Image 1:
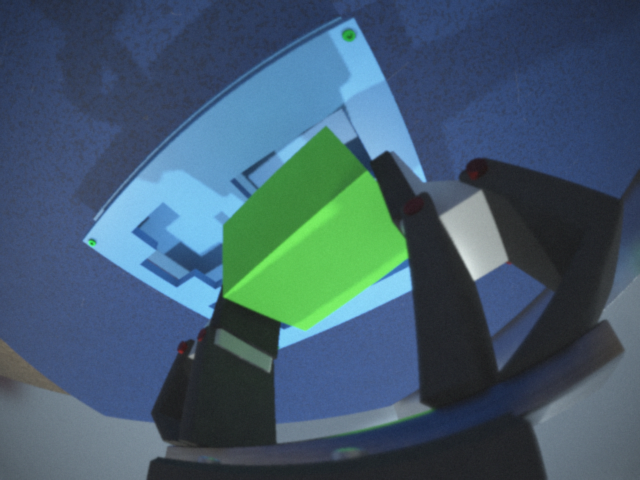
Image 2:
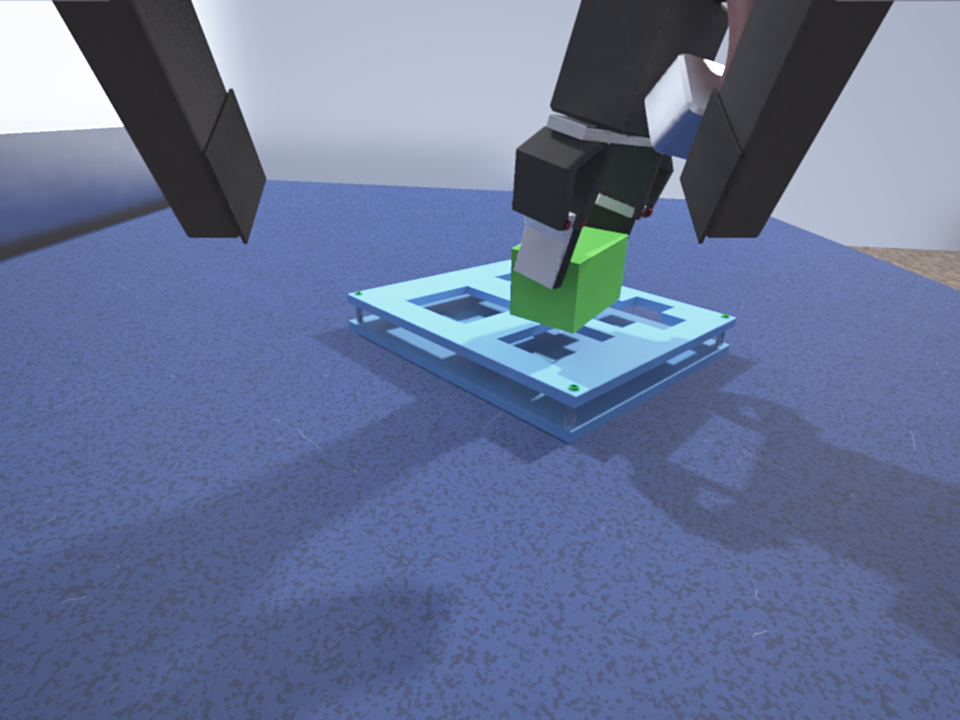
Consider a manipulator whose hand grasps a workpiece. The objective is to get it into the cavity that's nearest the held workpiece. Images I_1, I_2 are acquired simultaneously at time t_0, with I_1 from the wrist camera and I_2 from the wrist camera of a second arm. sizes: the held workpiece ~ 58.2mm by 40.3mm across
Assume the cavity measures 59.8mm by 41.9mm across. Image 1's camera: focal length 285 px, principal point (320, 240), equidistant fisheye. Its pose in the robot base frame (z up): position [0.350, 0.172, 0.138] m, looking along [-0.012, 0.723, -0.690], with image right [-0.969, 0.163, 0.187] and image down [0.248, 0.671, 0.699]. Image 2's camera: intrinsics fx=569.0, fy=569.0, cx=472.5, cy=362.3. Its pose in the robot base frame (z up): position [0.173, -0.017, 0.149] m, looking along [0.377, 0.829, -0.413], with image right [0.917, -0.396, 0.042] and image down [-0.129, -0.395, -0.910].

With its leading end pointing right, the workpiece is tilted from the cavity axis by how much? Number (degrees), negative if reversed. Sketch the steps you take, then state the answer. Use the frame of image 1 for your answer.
Leading end at (304, 205)
30 mm back along its center line: (322, 252)
If it were straight, that would be at (316, 258)
The difference has a component of 7.1 px right
At about 2.91 px/mm, that's 7.1 / 2.91 = 2.4 mm
Its back end leans asin(2.4 / 30) = 5° that way, so its leading end points left
Answer: -5
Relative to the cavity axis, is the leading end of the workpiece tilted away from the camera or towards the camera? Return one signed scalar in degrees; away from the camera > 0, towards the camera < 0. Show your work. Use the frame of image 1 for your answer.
If it were straight, the workpiece would be seen about 39° from end-on
It's seen about 35° from end-on
Its back end leans 39 - 35 = 4° towards the camera, so its leading end points away from the camera
Answer: 4
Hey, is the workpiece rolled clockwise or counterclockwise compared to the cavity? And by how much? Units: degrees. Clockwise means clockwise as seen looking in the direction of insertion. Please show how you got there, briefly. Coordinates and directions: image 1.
Across its leading end, its midline runs from (257, 247) to (356, 159)
Matched to the cavity, that would run from (250, 241) to (362, 166)
So it's rolled about 9° counterclockwise
Answer: Counterclockwise, 9 degrees
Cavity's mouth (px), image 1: (308, 176)
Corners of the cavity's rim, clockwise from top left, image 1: (229, 180), (343, 108), (380, 175), (281, 231)
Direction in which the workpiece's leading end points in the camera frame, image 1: [-0.25, -0.63, 0.73]
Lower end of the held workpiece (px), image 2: (566, 306)
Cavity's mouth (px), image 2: (556, 337)
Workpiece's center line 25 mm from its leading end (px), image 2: (569, 265)
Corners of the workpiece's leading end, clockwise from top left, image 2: (509, 314), (560, 283), (620, 298), (573, 333)
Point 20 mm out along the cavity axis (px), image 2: (560, 305)
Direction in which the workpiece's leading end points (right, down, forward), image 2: [0.01, 0.87, 0.50]
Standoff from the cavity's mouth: 18.5 mm
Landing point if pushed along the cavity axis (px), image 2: (562, 336)
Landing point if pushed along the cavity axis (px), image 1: (298, 181)
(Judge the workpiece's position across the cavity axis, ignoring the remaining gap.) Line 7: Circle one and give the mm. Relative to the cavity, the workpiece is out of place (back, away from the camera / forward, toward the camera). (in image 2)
Back, away from the camera, 3.8 mm
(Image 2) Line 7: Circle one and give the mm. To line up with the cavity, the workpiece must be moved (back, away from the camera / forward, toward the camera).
Forward, toward the camera, 3.8 mm
